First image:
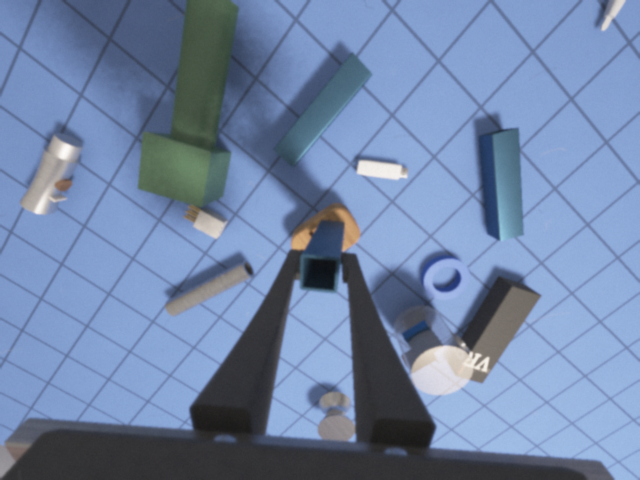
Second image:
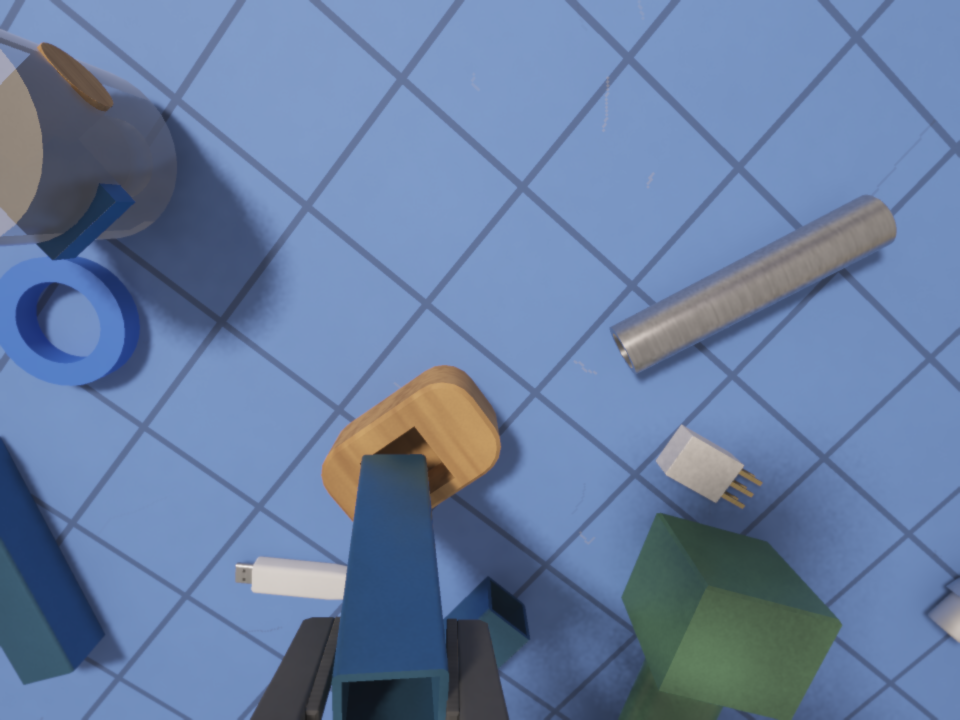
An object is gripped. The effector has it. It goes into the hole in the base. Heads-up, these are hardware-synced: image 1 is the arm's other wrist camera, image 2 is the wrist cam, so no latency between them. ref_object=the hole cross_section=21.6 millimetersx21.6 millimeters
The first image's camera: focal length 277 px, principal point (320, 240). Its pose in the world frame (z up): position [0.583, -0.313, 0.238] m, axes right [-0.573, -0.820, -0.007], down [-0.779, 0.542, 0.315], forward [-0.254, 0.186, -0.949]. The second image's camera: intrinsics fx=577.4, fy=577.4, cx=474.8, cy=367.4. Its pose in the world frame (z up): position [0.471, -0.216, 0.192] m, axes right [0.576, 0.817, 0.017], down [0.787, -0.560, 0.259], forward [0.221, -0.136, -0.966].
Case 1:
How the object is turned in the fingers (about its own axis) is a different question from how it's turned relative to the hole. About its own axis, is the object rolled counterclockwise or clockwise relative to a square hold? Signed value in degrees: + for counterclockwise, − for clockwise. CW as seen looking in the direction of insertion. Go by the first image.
0
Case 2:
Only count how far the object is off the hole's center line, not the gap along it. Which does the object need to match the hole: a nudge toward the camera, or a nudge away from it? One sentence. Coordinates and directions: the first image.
It needs a nudge away from the camera.
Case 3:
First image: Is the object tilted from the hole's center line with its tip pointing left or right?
right
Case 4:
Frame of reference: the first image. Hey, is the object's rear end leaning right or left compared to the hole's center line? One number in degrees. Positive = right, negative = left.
-6
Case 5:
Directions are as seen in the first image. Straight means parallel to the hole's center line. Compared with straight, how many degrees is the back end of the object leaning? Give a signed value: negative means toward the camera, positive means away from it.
-3°
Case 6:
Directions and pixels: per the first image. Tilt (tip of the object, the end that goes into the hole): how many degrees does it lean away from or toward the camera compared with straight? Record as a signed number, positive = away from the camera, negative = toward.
3°
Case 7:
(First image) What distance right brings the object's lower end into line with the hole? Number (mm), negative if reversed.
-4.6
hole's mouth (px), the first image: (326, 236)
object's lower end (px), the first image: (331, 232)
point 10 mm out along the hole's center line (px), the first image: (326, 240)
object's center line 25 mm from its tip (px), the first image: (329, 241)
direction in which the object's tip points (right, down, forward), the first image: [0.12, -0.27, 0.95]
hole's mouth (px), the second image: (407, 470)
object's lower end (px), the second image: (393, 483)
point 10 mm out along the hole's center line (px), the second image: (404, 485)
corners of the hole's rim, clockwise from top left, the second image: (359, 463), (414, 426), (454, 477), (400, 513)
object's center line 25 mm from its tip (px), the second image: (393, 527)
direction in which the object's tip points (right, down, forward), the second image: [-0.13, -0.30, 0.95]
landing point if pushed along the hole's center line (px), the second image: (394, 480)
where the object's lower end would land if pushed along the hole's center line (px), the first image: (331, 232)
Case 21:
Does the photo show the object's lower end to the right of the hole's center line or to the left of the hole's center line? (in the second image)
left
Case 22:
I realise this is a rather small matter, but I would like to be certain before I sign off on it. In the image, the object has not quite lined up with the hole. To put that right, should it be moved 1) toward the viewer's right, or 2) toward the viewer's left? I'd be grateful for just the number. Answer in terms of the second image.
1
